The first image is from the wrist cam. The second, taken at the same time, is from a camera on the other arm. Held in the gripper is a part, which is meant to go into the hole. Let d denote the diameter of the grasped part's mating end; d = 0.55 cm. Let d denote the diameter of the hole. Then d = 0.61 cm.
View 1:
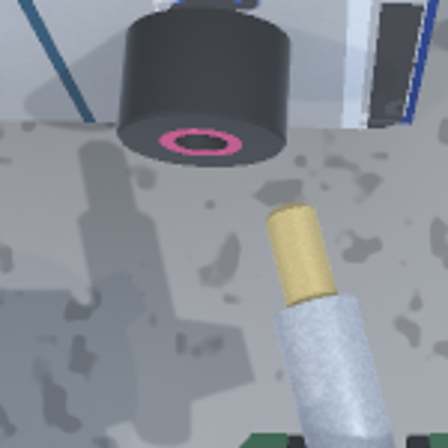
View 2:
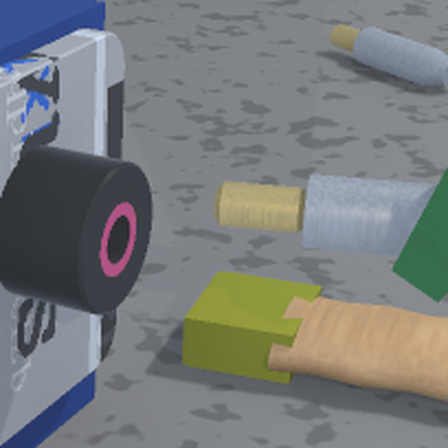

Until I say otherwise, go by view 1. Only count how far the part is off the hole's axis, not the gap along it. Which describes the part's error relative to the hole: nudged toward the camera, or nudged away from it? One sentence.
It's nudged toward the camera.
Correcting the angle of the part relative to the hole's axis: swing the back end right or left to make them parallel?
Left
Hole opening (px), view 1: [201, 142]
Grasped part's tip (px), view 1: [288, 208]
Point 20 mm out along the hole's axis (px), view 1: [190, 322]
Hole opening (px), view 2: [118, 239]
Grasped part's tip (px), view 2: [216, 203]
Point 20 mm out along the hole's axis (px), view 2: [272, 274]
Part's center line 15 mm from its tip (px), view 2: [340, 213]
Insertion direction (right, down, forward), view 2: [-0.85, -0.24, 0.47]
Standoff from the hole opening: 8.0 mm
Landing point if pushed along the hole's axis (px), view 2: [157, 190]
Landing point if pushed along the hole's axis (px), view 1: [291, 136]
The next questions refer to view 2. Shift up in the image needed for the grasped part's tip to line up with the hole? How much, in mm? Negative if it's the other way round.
-6.8
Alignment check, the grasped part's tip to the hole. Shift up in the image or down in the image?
Down
